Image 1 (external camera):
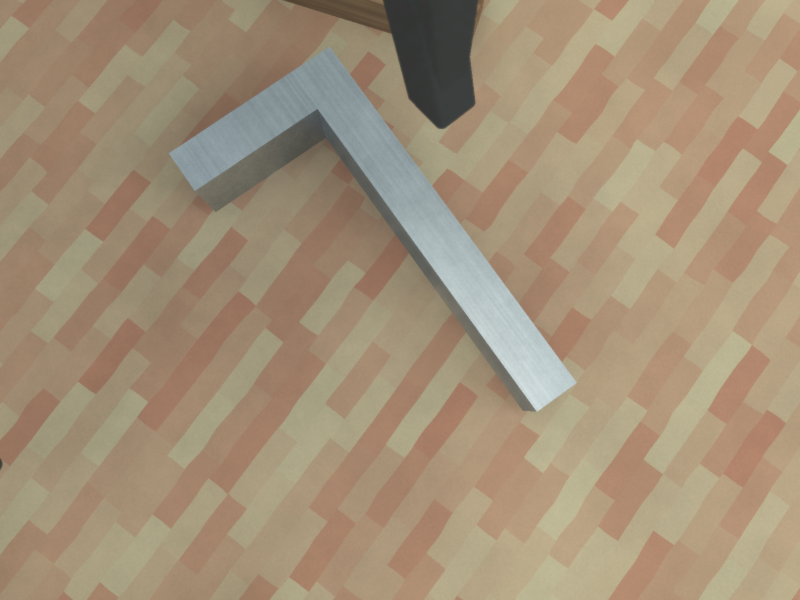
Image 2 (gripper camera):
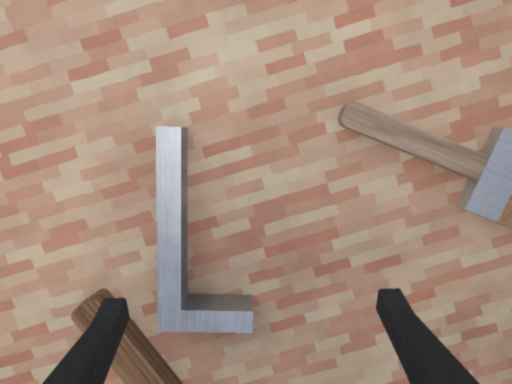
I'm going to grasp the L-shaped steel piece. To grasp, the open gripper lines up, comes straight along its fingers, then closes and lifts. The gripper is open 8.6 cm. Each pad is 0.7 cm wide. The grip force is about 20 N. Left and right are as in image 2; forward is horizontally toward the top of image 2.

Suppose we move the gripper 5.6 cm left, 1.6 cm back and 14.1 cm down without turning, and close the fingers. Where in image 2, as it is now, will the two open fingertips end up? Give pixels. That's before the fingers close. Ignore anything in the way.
(112, 240) and (233, 237)

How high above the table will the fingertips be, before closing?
1.1 cm

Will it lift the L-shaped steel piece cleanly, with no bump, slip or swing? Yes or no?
Yes

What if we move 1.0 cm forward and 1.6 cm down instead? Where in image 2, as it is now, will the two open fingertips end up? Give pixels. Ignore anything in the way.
(140, 264) and (363, 256)

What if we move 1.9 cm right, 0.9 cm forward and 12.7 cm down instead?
(215, 210) and (343, 206)

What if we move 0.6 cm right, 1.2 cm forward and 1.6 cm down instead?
(155, 259) and (379, 252)

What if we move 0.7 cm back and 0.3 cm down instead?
(132, 322) and (372, 314)

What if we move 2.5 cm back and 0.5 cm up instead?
(128, 383) and (377, 374)

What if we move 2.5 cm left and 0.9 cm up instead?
(41, 320) and (307, 311)
